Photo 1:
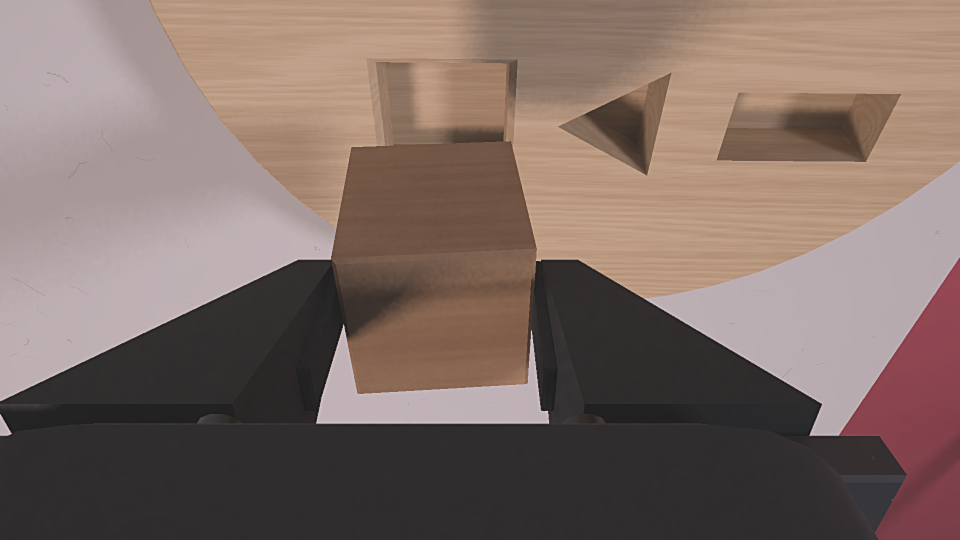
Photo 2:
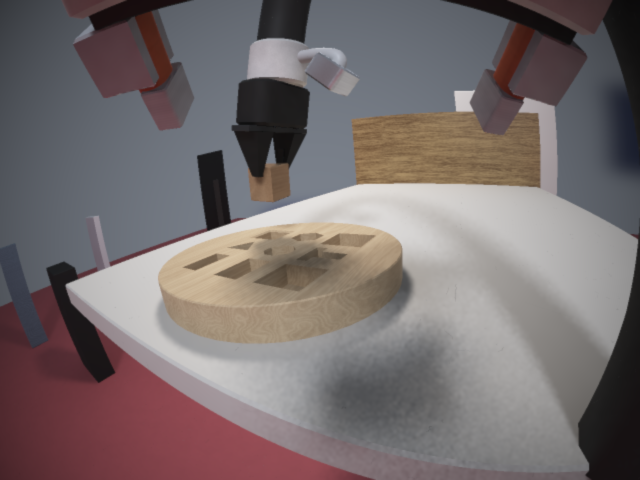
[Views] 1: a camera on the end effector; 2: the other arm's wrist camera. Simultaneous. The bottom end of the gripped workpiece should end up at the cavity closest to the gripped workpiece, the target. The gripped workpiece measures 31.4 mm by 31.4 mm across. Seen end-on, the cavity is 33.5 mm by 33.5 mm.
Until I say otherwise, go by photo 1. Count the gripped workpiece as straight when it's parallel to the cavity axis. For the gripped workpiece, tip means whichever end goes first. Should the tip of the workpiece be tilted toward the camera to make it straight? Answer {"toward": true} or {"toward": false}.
{"toward": true}
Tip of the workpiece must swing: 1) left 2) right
2
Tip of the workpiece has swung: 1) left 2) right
1
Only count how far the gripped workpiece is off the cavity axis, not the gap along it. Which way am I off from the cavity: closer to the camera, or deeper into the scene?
Closer to the camera.
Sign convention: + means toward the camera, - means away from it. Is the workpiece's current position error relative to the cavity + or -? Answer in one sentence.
The error is +.
